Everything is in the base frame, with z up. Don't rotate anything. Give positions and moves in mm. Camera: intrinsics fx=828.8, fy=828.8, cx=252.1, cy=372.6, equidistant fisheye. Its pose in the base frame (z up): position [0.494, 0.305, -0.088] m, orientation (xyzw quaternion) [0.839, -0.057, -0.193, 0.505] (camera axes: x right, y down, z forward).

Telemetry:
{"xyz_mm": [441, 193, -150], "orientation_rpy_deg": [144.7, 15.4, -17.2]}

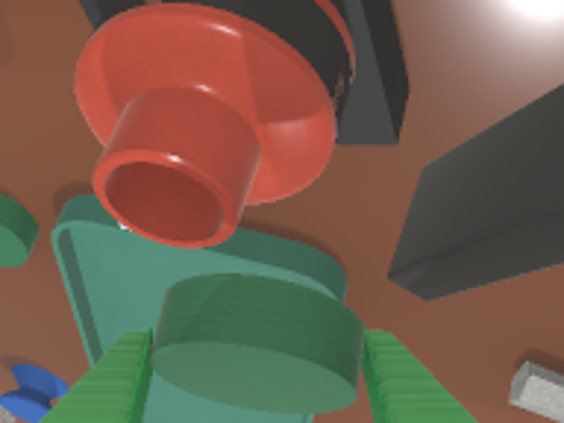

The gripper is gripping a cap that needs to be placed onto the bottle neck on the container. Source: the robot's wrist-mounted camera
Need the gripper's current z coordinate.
-150
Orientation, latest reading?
[144.7, 15.4, -17.2]
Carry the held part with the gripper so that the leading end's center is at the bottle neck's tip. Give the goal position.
[418, 199, -169]
